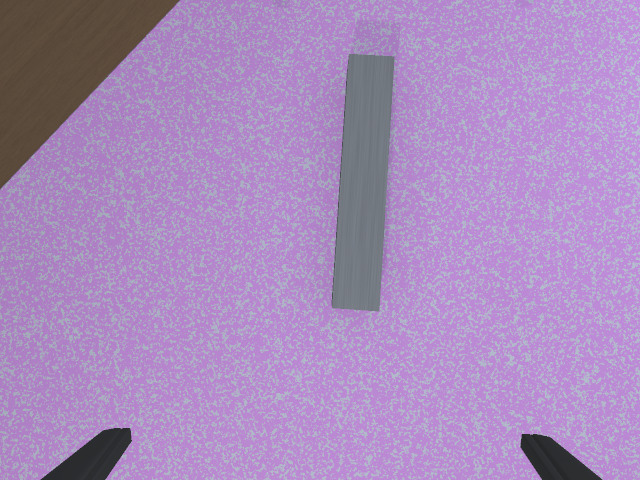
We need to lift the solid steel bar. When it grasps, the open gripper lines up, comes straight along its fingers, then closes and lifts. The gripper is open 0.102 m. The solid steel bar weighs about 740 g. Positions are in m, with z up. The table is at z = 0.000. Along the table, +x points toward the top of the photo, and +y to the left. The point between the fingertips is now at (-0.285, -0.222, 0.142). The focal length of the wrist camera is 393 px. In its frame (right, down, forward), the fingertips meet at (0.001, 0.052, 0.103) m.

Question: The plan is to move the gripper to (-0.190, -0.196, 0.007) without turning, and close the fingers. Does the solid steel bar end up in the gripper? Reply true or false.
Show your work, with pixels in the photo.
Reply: Open fingertips: (201, 182) and (365, 183)
Their height above the table: 0.007 m
Way in: a finger hits the solid steel bar at (369, 188).
Answer: false
